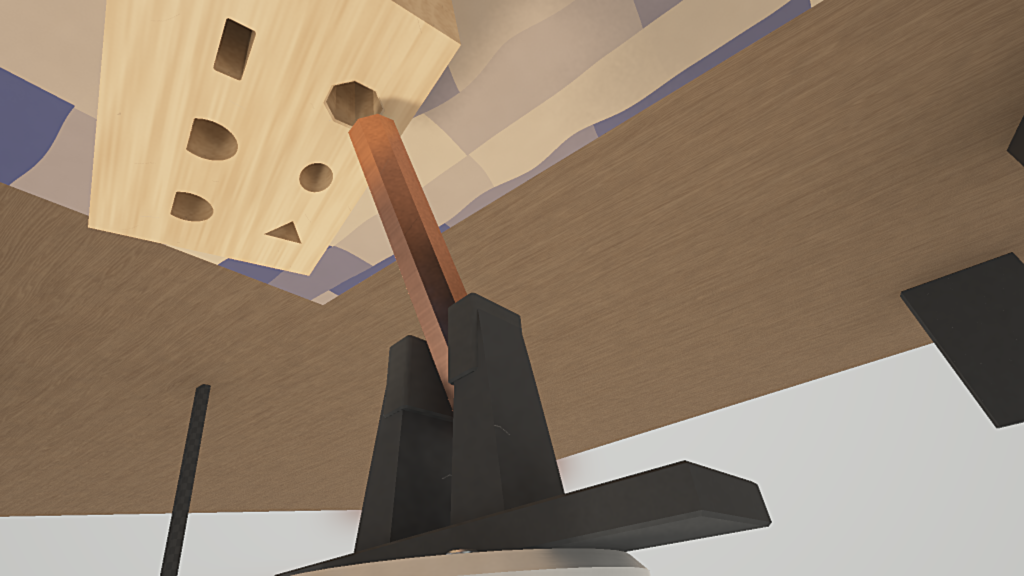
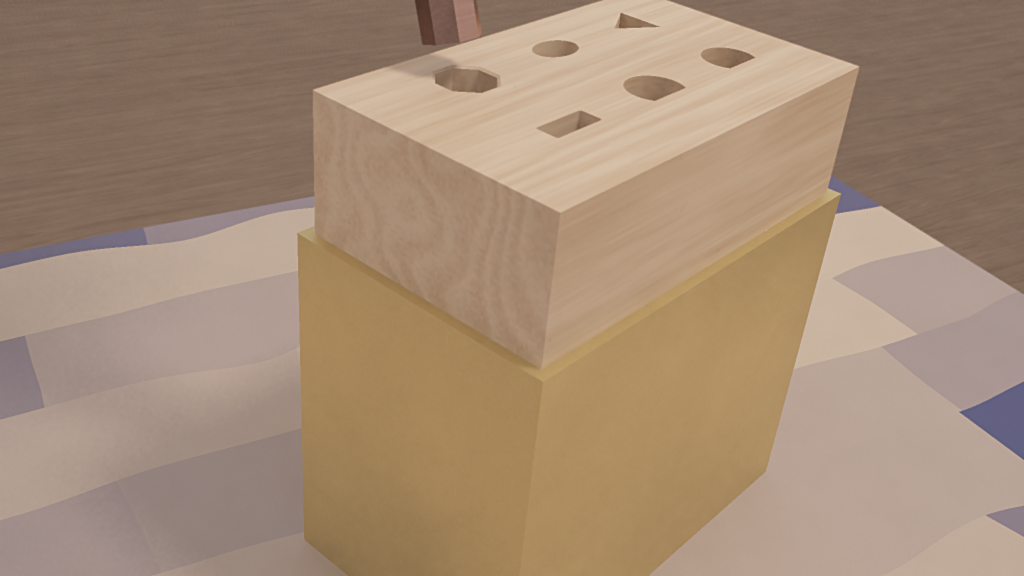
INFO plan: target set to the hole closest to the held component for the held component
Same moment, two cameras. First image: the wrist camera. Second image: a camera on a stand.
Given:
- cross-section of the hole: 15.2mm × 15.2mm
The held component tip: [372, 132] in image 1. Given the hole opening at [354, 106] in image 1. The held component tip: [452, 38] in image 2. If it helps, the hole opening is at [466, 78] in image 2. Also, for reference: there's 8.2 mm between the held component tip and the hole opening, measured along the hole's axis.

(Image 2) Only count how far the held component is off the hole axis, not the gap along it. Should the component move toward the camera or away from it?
toward
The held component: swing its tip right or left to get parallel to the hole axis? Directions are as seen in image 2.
Left
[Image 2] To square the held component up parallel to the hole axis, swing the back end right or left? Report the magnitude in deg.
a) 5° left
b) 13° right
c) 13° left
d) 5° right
b
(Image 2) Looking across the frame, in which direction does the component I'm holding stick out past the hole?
To the left.
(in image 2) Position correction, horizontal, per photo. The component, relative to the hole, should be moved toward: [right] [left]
Right
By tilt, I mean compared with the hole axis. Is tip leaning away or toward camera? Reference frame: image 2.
toward
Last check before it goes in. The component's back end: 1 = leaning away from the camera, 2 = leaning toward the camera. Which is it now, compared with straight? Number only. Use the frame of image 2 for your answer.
1
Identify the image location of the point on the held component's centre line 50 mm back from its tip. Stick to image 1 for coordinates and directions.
[428, 272]
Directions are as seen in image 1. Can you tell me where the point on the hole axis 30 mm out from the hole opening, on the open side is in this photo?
[354, 176]
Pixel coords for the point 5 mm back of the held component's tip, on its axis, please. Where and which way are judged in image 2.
[448, 18]
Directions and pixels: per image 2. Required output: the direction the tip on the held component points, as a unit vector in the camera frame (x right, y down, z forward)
[0.14, 0.92, 0.36]
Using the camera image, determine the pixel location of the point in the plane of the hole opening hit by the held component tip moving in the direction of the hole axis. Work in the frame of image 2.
[450, 71]
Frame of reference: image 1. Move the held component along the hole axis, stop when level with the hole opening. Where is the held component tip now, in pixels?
[372, 115]
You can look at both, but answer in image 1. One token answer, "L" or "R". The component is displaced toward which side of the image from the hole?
R
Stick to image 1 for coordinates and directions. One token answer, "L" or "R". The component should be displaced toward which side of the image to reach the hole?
L
